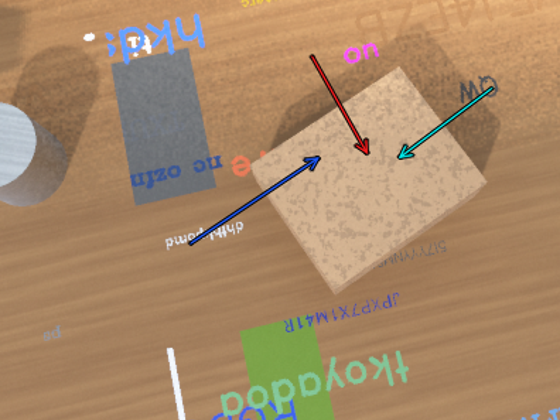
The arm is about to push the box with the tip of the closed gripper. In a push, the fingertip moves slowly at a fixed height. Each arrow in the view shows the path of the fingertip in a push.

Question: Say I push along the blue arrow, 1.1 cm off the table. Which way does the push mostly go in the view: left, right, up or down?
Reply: right

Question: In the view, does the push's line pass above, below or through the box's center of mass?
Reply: Above it

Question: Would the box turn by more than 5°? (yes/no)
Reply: yes
